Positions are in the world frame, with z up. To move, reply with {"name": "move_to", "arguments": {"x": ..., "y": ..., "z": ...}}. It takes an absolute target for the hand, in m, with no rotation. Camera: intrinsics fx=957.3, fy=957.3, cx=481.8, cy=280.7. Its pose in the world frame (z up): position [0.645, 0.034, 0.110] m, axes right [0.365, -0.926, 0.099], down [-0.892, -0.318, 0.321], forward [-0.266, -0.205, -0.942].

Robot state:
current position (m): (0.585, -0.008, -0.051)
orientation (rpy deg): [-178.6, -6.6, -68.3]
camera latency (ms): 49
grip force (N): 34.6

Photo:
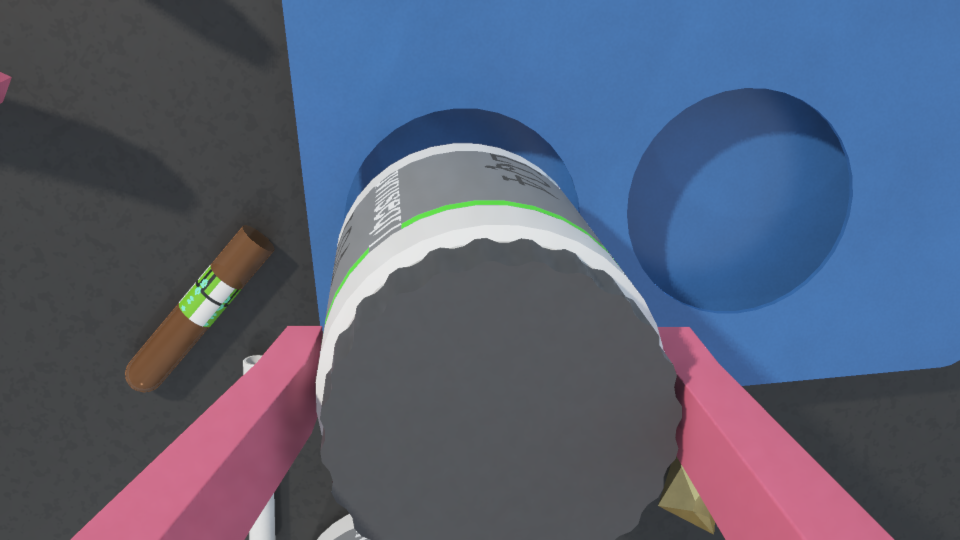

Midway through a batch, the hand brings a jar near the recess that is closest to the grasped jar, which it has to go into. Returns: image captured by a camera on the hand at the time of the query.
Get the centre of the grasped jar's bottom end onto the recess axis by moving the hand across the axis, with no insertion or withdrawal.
{"name": "move_to", "arguments": {"x": 0.589, "y": -0.009, "z": -0.051}}
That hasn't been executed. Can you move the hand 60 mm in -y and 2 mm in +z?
{"name": "move_to", "arguments": {"x": 0.585, "y": -0.068, "z": -0.049}}
